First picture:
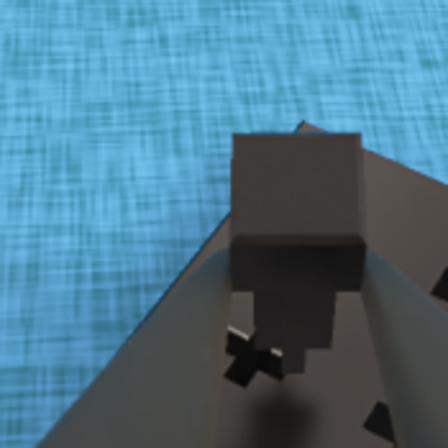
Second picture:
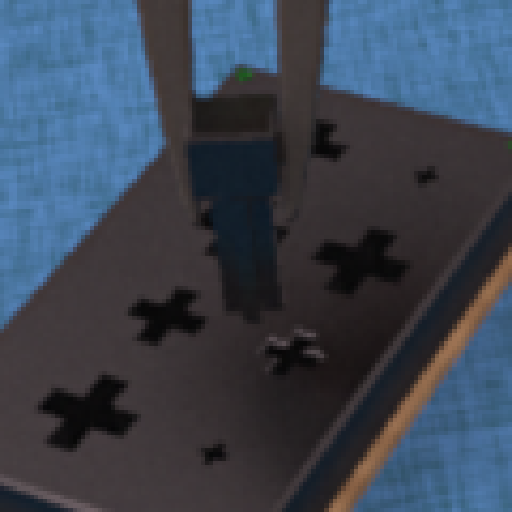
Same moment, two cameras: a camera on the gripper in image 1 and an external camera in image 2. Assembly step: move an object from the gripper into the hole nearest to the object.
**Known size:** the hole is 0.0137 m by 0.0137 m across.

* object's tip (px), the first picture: (293,339)
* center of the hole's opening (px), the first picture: (253,353)
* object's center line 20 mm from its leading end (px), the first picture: (294,283)
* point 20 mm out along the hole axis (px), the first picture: (259,286)
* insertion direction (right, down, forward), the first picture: [-0.04, 0.62, 0.78]
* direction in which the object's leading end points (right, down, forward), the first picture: [0.03, 0.50, 0.87]
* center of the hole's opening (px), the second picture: (290,353)
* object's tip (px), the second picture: (254,309)
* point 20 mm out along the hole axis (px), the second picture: (275,288)
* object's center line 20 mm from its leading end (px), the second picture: (245,232)
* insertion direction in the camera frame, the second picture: [0.07, 0.64, 0.77]
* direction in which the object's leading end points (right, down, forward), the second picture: [0.01, 0.75, 0.66]
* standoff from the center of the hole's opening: 11 mm
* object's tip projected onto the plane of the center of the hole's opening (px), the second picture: (263,343)
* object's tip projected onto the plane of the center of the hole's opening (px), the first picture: (288,374)

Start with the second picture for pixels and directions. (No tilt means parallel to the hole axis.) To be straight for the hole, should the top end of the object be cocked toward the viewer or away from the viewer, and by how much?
Toward the viewer, 8°

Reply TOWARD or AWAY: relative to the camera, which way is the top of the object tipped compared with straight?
AWAY

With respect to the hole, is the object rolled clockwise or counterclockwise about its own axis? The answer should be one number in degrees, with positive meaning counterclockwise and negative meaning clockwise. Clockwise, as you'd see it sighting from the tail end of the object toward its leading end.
30

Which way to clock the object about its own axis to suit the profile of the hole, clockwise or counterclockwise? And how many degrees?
30 deg clockwise

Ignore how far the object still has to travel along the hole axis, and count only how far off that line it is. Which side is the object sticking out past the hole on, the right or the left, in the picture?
left

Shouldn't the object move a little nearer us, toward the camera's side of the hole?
Yes

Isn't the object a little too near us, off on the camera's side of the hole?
No

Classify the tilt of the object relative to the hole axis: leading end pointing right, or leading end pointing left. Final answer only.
left

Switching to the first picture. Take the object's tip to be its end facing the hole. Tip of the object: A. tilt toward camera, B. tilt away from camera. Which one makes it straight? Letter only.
A

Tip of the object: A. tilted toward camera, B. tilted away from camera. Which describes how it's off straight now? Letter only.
B
